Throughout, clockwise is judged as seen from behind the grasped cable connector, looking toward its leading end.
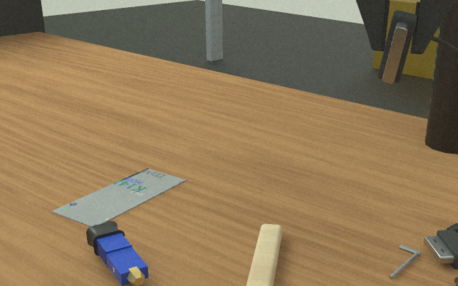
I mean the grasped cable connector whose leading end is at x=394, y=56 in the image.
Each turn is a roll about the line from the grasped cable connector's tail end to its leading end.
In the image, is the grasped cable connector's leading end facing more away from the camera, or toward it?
toward

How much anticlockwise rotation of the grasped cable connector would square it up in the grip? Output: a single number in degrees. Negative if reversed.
-9

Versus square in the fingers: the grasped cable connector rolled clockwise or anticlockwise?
anticlockwise
